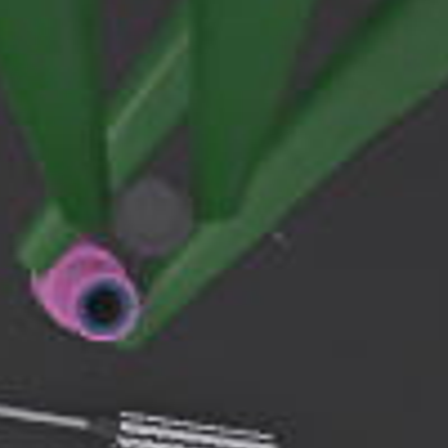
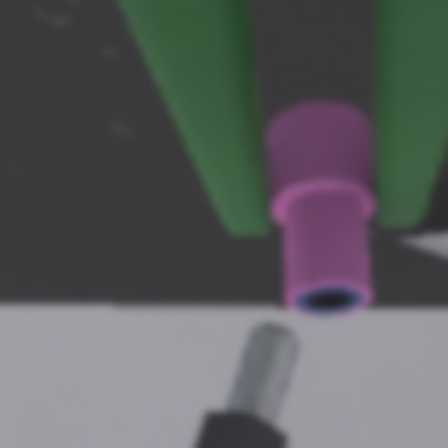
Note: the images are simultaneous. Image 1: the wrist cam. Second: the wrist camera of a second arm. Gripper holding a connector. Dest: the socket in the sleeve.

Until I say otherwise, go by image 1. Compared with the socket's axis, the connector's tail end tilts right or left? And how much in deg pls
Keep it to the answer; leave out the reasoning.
left, 15 deg
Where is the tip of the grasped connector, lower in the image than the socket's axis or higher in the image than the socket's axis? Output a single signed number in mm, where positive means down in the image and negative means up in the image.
-13.1
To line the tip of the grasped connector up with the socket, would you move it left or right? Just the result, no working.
left
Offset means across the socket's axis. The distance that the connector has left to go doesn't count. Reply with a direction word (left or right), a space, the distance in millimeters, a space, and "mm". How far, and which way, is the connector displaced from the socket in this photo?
right 4.8 mm
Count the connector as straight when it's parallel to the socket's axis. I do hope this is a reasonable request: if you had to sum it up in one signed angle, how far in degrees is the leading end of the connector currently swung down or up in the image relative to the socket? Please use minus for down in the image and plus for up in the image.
-12°
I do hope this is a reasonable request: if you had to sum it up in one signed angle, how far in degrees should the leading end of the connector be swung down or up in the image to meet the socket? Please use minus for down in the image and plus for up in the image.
+12°
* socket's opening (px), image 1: (104, 307)
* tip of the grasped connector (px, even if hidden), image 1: (152, 223)
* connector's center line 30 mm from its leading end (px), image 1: (151, 211)
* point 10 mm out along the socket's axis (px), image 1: (121, 323)
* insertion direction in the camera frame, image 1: [-0.32, -0.21, 0.92]
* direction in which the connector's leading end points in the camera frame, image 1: [-0.06, -0.01, 1.00]
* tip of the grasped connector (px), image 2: (277, 331)
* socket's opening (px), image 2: (329, 300)
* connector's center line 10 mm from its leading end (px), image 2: (249, 418)
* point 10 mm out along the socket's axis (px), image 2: (334, 379)
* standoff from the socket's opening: 9.0 mm
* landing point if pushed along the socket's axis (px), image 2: (274, 254)
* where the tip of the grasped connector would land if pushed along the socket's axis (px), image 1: (135, 213)
